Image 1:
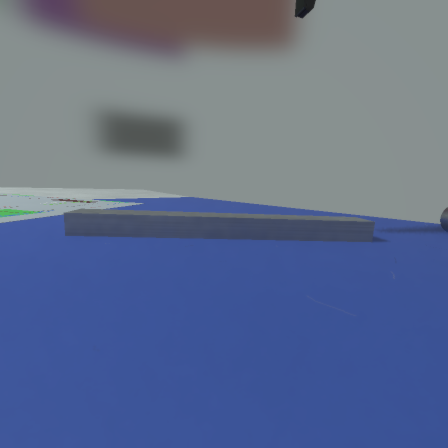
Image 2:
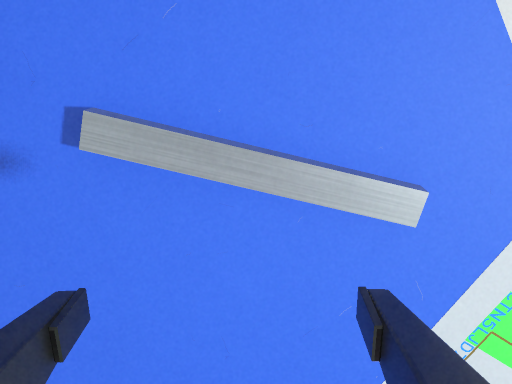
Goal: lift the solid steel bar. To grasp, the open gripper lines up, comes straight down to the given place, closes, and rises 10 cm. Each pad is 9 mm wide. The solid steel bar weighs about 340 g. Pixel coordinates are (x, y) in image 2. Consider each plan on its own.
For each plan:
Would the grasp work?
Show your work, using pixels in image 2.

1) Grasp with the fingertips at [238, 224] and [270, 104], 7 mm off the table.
Way in: clear.
The fingers overlap it by 5 mm from their tips.
Width at the pads: 19 mm
Once gripped, the pads press on it head-on.
Weight: about 340 g
Center of mass: [256, 168], 2 mm horizontally from the middle of where it's gripped
The pads can hold that.
Answer: Yes.

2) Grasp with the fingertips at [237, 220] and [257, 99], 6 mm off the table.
Way in: clear.
The fingers overlap it by 7 mm from their tips.
Width at the pads: 19 mm
Once gripped, the pads press on it head-on.
Weight: about 340 g
Center of mass: [256, 168], 5 mm horizontally from the middle of where it's gripped
The pads can hold that.
Answer: Yes.

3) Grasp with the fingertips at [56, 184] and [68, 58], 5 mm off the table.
Way in: clear.
Between the pads: nothing. They close 8 mm to the side of it.
Answer: No.

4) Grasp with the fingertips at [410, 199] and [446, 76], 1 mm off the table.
Way in: a finger hits the solid steel bar at [422, 211].
Answer: No.

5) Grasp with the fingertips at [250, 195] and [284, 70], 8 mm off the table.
Way in: clear.
The fingers overlap it by 4 mm from their tips.
Width at the pads: 19 mm
Once gripped, the pads press on it head-on.
Weight: about 340 g
Center of mass: [256, 168], 1 mm horizontally from the middle of where it's gripped
The pads can hold that.
Answer: Yes.

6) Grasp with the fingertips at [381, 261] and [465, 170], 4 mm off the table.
Way in: clear.
The fingers overlap it by 8 mm from their tips.
They only catch its edge, so the first finger pushes it aside.
Answer: No.

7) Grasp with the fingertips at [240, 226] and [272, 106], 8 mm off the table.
Way in: clear.
The fingers overlap it by 5 mm from their tips.
Width at the pads: 19 mm
Once gripped, the pads press on it head-on.
Weight: about 340 g
Center of mass: [256, 168], 0 mm horizontally from the middle of where it's gripped
The pads can hold that.
Answer: Yes.

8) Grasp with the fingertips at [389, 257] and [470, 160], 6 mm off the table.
Way in: clear.
The fingers overlap it by 6 mm from their tips.
They only catch its edge, so the first finger pushes it aside.
Answer: No.
